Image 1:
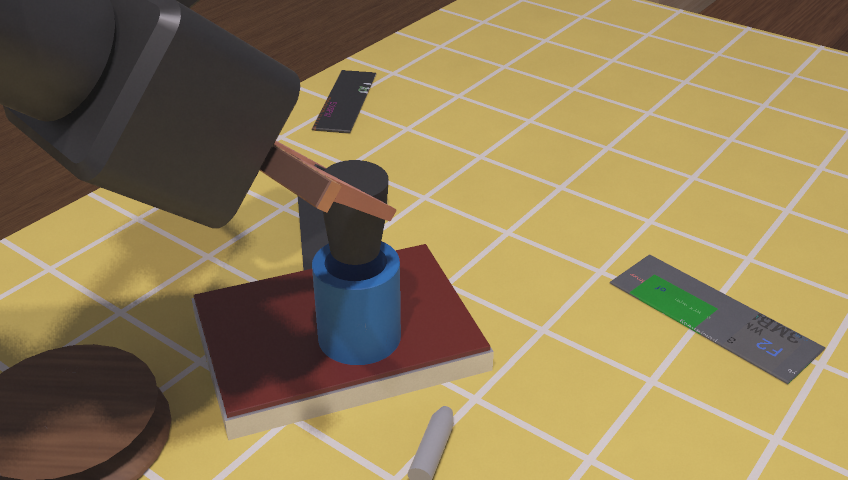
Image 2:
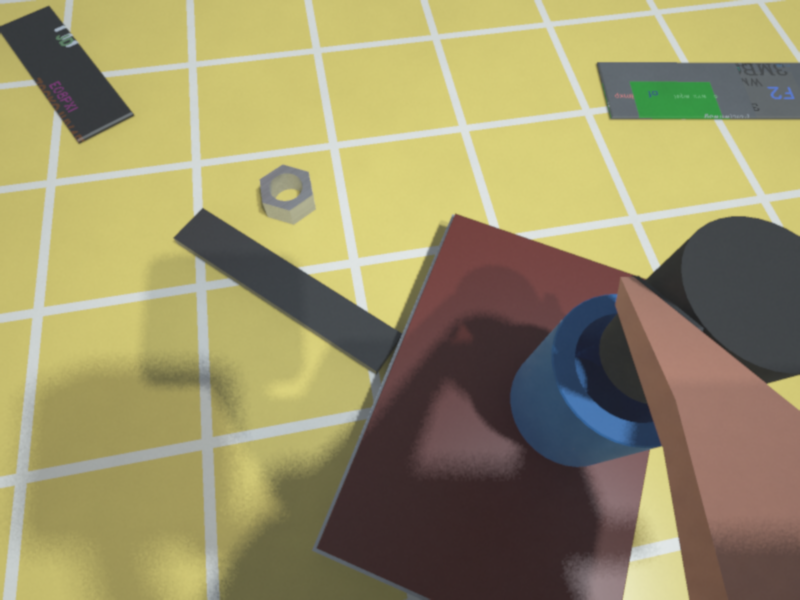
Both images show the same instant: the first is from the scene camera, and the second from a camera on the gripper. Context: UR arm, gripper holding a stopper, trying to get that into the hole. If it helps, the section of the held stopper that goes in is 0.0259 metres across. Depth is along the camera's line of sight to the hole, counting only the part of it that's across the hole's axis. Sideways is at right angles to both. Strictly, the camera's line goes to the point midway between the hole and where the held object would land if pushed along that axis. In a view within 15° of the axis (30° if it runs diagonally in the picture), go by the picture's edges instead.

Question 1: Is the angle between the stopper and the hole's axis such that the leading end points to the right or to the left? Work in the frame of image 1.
Left

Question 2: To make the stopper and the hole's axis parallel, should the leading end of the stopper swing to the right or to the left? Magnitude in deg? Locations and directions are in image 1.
2° right

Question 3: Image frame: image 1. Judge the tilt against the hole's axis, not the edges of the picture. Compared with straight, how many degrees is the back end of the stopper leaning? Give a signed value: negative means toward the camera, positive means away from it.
-2°

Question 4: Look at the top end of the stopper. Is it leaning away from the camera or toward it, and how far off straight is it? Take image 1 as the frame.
Toward the camera, 2 degrees
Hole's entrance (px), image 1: (355, 261)
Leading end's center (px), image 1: (355, 248)
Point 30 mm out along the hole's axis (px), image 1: (353, 204)
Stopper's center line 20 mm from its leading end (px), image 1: (354, 211)
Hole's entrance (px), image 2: (631, 365)
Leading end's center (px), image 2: (645, 357)
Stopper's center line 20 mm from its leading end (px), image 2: (701, 325)
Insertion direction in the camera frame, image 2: [-0.03, 0.40, 0.92]
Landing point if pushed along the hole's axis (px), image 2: (631, 366)
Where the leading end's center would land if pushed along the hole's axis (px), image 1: (355, 261)

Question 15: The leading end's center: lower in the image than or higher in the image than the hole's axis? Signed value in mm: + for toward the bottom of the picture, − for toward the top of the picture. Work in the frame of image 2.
0.1
